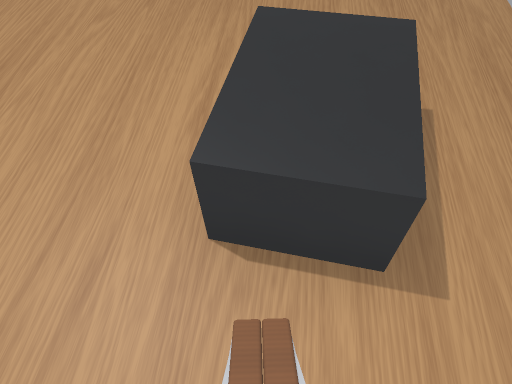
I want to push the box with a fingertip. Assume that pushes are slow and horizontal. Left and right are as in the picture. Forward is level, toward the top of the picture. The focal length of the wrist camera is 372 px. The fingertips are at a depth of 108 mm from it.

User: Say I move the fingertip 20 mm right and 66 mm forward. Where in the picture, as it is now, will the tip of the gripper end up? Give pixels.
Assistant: [312, 168]

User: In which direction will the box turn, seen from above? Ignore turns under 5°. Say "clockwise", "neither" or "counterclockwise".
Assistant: neither
